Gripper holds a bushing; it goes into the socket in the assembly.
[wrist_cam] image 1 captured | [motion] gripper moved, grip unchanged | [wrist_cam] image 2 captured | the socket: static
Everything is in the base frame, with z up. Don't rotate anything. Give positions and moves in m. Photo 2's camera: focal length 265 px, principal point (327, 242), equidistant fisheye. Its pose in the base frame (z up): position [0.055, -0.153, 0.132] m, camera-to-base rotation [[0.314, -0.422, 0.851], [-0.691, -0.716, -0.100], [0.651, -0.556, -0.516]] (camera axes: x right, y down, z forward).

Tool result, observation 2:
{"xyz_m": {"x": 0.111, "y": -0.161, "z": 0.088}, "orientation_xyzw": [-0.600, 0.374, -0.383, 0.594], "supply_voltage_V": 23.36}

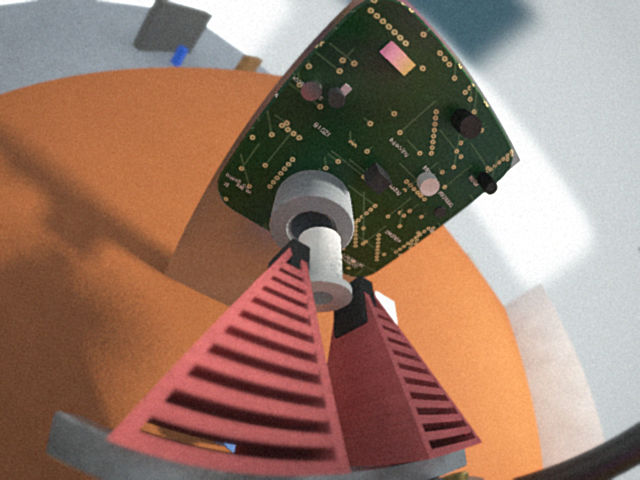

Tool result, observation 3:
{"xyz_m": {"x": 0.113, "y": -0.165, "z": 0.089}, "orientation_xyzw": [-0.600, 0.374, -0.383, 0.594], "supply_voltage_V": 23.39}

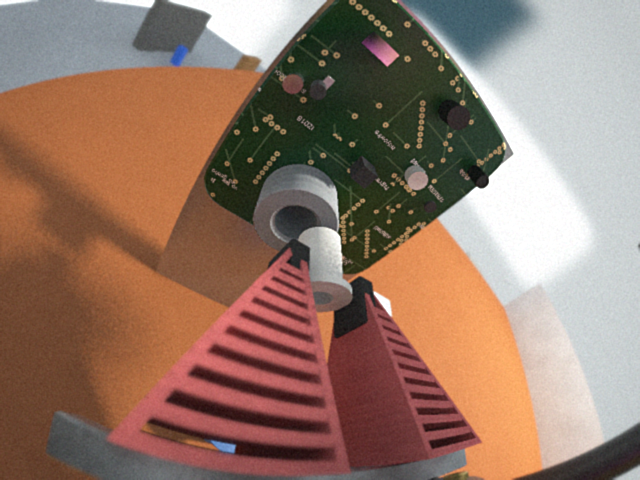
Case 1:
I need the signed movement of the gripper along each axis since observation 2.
{"x": 0.002, "y": -0.004, "z": 0.001}
